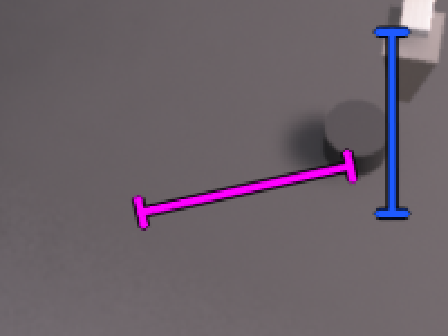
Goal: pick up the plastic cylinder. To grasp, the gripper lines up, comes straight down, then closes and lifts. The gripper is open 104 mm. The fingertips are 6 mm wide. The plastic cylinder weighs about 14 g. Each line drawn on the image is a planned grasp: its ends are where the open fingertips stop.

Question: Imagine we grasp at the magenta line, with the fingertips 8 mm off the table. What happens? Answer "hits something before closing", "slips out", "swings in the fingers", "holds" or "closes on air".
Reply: hits something before closing
